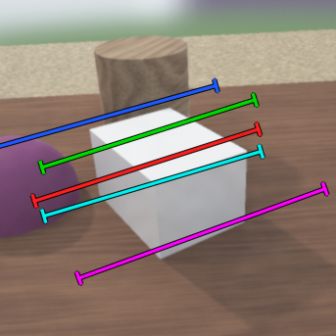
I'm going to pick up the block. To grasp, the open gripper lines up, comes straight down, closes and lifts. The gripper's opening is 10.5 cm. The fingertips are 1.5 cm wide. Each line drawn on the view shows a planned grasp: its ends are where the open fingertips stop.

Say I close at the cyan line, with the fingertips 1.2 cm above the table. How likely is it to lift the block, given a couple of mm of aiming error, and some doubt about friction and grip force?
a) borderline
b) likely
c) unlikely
b
